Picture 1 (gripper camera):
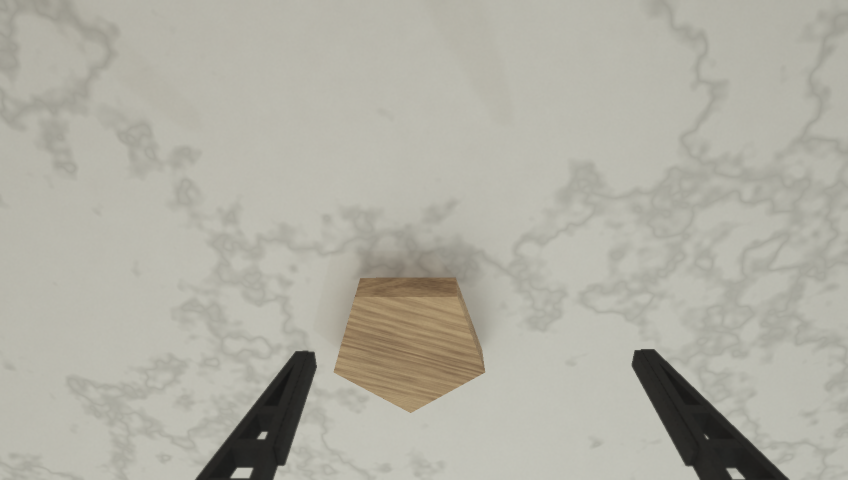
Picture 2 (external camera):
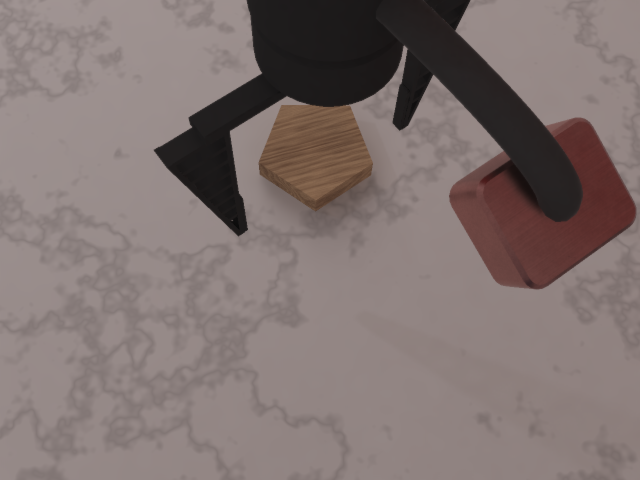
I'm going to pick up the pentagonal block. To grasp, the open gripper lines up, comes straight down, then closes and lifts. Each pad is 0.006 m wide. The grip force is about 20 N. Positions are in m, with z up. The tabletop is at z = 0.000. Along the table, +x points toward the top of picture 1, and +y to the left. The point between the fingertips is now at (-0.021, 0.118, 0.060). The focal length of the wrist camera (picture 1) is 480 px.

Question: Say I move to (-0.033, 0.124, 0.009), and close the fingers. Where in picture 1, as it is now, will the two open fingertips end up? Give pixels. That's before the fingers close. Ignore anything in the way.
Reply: (330, 296) and (562, 294)

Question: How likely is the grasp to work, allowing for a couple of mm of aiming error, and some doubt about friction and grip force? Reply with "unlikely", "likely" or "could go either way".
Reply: unlikely

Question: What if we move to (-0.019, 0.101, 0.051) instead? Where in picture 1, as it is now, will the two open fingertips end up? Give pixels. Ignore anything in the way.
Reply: (375, 333) and (677, 331)

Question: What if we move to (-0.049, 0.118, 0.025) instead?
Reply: (343, 354) and (584, 353)

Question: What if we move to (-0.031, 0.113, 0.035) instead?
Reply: (347, 331) and (612, 329)
